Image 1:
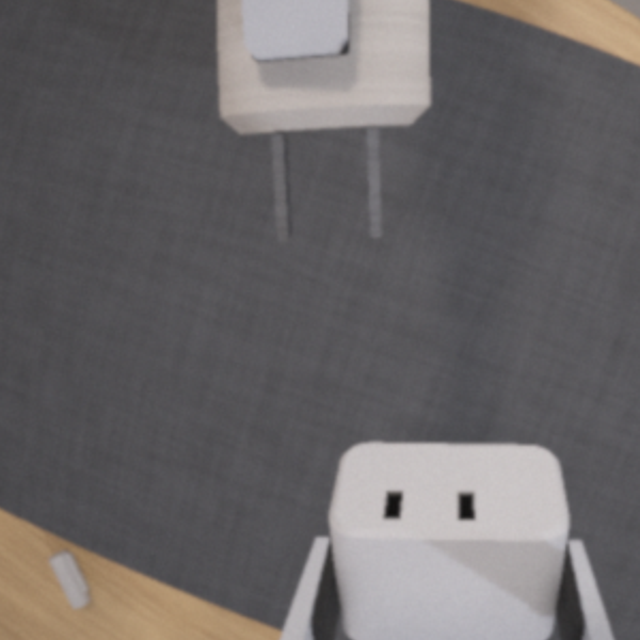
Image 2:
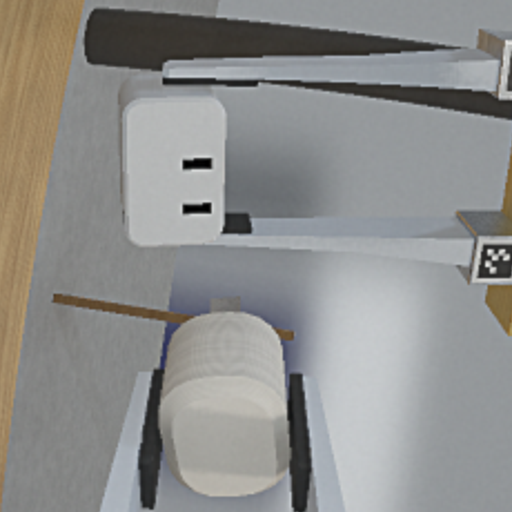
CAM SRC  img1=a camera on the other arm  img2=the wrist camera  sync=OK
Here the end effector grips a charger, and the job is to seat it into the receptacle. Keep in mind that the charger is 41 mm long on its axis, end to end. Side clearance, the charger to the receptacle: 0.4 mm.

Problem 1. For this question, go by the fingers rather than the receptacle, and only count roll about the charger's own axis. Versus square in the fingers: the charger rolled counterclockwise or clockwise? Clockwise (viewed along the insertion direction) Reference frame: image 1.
Counterclockwise

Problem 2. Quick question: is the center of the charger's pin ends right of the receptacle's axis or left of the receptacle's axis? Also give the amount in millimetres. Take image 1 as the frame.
13.9 mm left

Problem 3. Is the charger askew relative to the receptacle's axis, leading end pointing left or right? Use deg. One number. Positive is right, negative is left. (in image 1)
1

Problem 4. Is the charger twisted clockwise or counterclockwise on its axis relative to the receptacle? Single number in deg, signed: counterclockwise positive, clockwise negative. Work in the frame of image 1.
8

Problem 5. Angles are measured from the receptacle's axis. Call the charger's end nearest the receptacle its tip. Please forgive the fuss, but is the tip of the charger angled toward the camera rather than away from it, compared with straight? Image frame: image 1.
Yes

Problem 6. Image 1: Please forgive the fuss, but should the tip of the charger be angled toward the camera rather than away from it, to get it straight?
No
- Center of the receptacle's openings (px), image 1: (429, 505)
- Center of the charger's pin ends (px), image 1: (330, 236)
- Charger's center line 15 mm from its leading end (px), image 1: (325, 130)
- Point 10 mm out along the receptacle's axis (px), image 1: (429, 459)
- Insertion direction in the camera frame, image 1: [-0.03, 0.83, 0.56]
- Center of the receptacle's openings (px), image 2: (197, 186)
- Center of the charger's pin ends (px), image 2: (229, 324)
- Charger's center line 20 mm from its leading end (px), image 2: (227, 379)
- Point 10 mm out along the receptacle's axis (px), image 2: (202, 200)
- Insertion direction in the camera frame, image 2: [-0.18, -0.42, 0.89]
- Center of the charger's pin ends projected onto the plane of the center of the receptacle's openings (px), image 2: (198, 234)
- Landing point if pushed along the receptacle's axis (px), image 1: (350, 506)
